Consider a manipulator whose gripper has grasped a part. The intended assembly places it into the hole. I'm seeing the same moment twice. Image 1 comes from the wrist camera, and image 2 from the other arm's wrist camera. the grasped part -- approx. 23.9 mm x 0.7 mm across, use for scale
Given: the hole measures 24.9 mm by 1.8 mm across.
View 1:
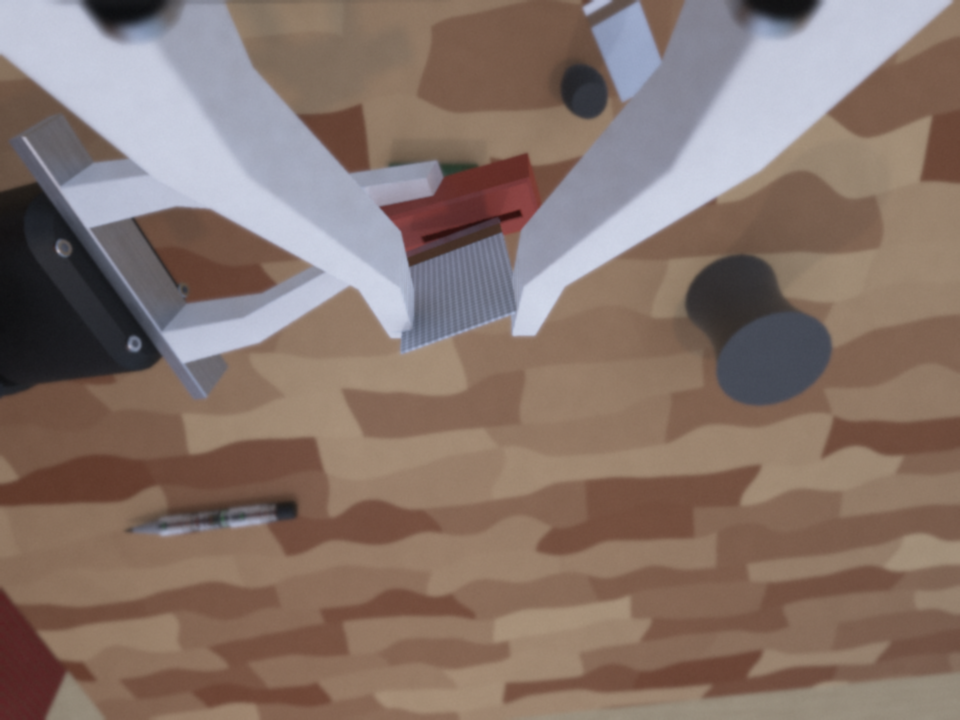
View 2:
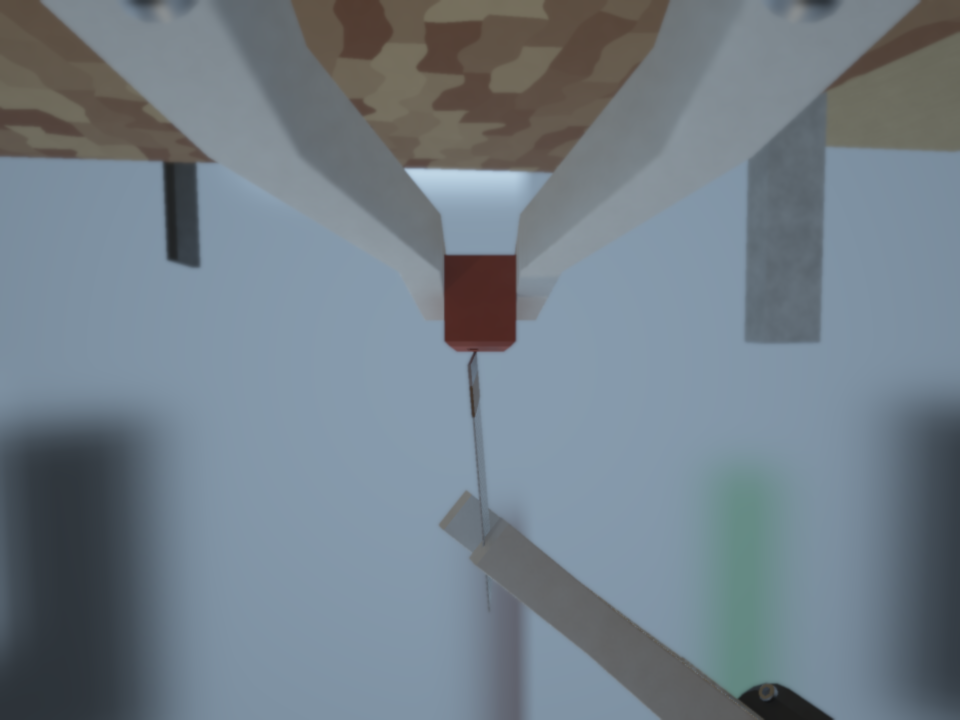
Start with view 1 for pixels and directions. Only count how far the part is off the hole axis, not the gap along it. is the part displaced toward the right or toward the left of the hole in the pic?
toward the left

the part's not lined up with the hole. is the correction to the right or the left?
to the right

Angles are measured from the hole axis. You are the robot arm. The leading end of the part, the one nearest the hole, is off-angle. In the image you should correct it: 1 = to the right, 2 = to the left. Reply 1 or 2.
1

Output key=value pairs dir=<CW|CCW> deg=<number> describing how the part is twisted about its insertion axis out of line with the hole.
dir=CCW deg=2.6

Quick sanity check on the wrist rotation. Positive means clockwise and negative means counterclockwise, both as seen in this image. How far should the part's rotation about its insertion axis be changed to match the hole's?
2.6°

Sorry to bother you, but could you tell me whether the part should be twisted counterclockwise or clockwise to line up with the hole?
Clockwise

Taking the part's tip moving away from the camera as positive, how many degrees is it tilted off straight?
7.2°

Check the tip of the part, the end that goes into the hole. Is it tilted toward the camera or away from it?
Away from it

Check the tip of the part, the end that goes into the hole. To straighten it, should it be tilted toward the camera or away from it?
Toward the camera

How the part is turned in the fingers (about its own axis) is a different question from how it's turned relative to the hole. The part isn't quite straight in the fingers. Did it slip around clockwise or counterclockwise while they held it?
It slipped around counterclockwise, 20.1 degrees.

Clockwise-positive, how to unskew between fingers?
+20.1°

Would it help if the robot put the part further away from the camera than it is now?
No
